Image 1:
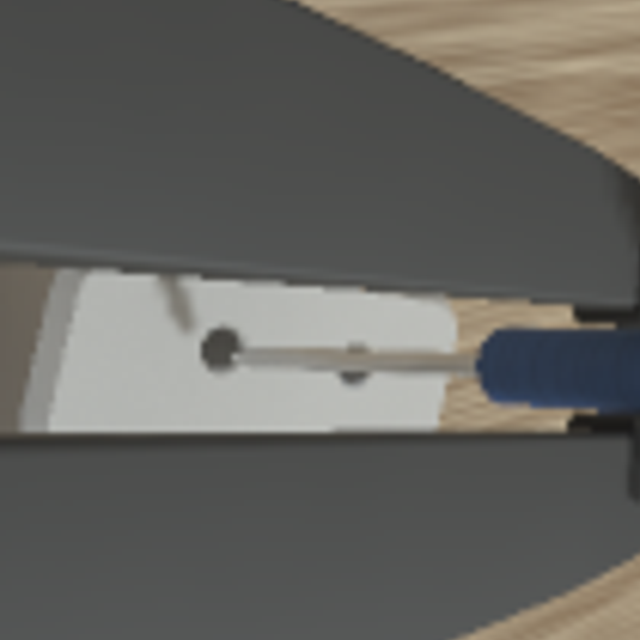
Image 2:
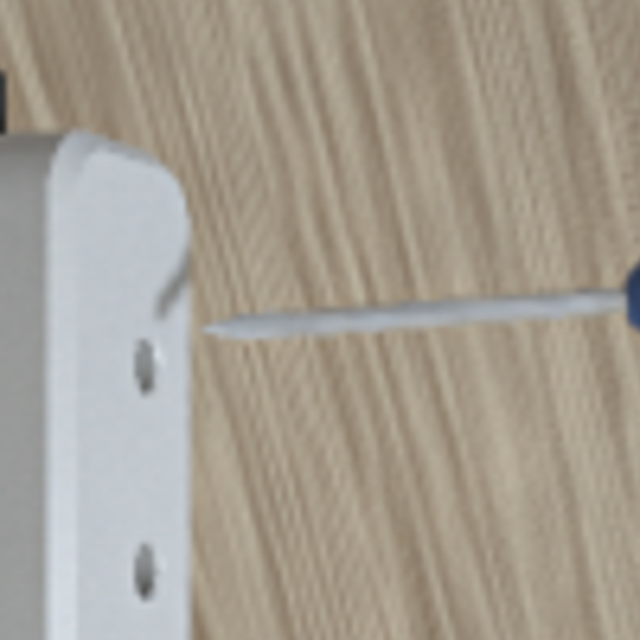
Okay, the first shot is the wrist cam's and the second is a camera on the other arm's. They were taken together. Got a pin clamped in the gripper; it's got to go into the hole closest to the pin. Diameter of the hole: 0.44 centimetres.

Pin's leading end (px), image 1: (232, 356)
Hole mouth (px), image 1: (223, 348)
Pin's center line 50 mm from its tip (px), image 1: (628, 370)
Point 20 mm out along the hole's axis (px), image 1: (375, 387)
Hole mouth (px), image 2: (148, 365)
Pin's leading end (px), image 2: (202, 329)
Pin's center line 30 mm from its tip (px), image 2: (575, 303)
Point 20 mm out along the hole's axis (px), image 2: (388, 363)
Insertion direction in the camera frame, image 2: [-0.99, 0.00, 0.15]
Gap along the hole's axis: 4.6 mm
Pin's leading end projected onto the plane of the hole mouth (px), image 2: (148, 330)
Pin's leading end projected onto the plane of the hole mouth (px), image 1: (198, 347)

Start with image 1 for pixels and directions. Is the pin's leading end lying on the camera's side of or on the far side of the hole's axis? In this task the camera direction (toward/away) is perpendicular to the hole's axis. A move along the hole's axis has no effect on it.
Camera's side

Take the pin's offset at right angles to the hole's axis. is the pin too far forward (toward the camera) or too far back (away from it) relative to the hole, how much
too far forward, 2.8 mm

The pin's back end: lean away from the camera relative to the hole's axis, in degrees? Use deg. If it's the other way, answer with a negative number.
-5

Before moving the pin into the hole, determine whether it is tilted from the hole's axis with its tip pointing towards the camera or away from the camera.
Away

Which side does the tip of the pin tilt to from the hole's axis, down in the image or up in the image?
Down

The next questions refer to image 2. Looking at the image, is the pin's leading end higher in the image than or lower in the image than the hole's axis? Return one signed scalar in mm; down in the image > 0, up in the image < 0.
-2.8

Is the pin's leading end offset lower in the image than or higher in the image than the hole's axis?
Higher

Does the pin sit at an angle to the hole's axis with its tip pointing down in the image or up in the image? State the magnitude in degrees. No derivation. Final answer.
Down, 4 deg
